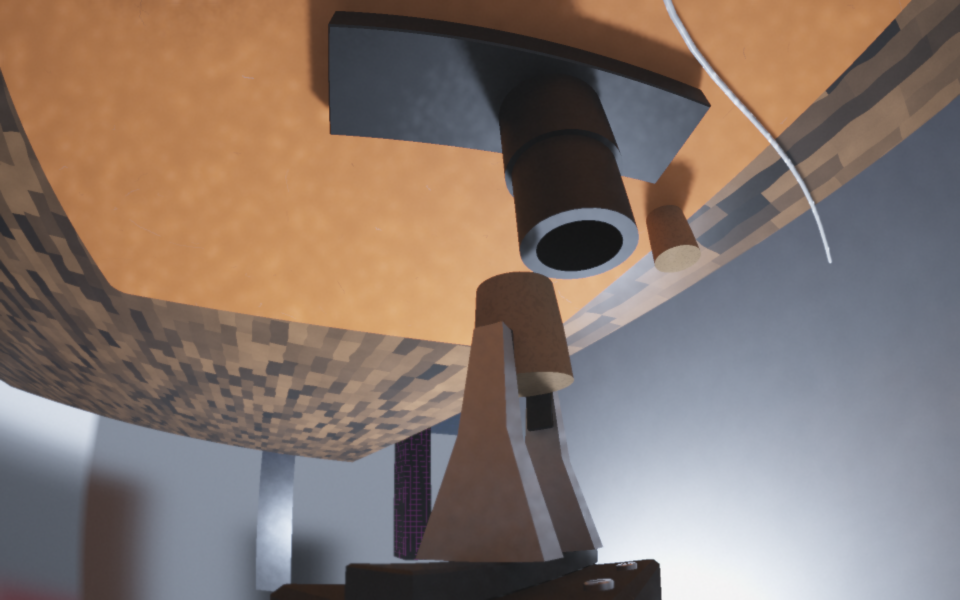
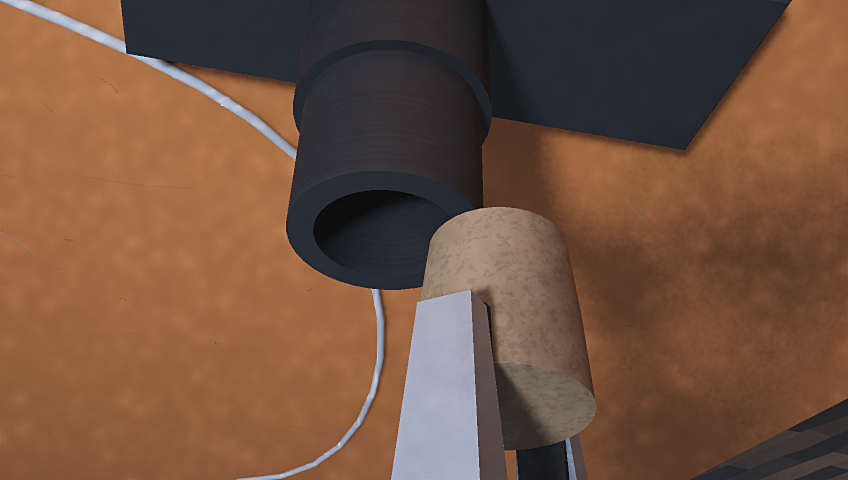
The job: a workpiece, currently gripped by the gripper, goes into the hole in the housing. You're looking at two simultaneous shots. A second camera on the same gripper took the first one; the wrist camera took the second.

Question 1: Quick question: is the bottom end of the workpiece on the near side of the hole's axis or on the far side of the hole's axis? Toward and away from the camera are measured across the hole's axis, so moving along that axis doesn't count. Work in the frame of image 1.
far side
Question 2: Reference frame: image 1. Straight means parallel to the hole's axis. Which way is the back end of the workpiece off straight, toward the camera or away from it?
Away from the camera, by 2.9°.
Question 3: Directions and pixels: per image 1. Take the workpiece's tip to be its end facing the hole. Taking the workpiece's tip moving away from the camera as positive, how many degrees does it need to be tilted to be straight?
2.9°
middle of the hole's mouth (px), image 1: (579, 247)
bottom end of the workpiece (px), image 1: (514, 290)
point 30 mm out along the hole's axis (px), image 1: (597, 353)
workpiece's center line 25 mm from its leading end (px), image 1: (523, 381)
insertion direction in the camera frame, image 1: [-0.02, -0.88, 0.48]
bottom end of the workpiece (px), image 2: (497, 252)
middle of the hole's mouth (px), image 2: (385, 236)
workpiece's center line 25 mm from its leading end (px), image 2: (500, 403)
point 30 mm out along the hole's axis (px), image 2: (375, 405)
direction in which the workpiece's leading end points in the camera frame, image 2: [0.05, -0.78, 0.62]
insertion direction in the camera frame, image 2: [0.02, -0.81, 0.59]
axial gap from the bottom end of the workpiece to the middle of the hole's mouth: 8.3 mm
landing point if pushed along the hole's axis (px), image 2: (495, 209)
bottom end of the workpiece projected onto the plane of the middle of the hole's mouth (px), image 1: (512, 264)
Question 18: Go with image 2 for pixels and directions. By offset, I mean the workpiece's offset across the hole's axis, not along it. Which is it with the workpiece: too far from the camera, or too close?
Too close to the camera, 7.4 mm.
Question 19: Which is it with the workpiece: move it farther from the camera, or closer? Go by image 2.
Move it farther from the camera, 7.4 mm.
